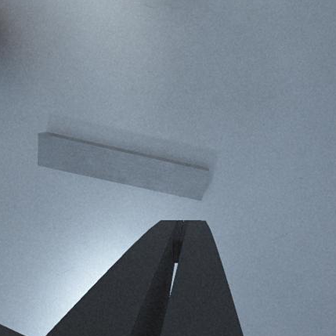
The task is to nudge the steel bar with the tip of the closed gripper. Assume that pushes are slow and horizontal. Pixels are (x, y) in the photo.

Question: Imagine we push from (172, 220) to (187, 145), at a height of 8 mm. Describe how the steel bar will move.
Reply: It slides, and turns counterclockwise by about 35° (seen from above).
